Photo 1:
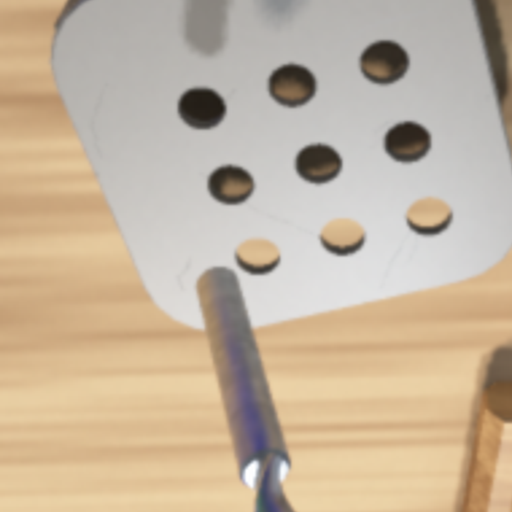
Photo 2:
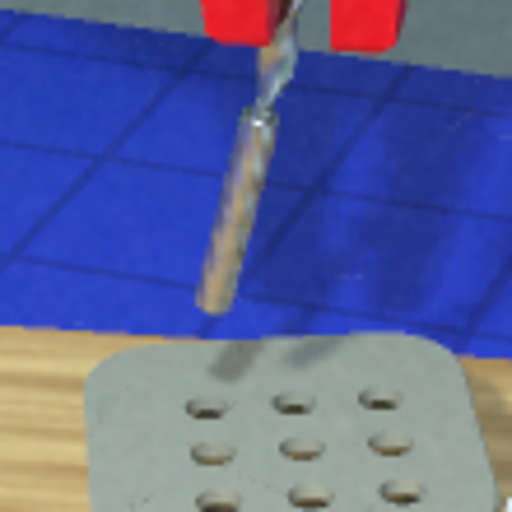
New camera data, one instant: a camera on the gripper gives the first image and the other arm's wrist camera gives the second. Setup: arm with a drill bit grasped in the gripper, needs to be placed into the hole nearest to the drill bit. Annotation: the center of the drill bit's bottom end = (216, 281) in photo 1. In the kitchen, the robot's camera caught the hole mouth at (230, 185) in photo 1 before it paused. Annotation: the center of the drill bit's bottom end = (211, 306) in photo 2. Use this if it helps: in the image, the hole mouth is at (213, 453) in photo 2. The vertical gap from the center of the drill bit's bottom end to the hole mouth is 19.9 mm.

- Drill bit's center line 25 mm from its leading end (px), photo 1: (263, 462)
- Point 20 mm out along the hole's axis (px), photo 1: (216, 289)
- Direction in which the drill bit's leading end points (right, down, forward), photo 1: [-0.25, -0.41, 0.88]
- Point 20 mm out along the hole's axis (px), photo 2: (209, 309)
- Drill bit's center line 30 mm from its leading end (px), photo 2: (270, 82)
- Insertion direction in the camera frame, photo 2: [0.02, 0.79, 0.61]
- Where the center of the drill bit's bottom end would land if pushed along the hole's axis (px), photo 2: (215, 449)
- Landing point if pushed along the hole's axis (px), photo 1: (231, 177)
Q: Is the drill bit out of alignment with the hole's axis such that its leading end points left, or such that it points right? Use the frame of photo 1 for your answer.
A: Left
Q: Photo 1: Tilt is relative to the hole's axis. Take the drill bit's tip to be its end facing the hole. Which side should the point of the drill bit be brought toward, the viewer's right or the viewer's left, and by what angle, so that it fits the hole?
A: The viewer's right, 14°
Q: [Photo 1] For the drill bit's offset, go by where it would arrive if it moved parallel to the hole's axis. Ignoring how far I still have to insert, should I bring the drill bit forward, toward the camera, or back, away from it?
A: I should bring it back.
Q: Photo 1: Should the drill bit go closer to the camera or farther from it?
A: Farther
